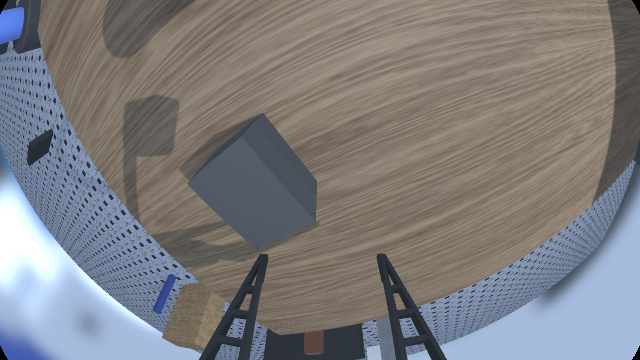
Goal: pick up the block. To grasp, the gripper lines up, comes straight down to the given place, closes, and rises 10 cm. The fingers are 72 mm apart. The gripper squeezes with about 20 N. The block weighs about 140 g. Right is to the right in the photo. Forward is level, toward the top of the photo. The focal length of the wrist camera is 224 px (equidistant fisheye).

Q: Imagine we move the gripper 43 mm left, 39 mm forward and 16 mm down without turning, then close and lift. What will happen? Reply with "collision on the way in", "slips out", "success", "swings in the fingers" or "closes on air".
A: success
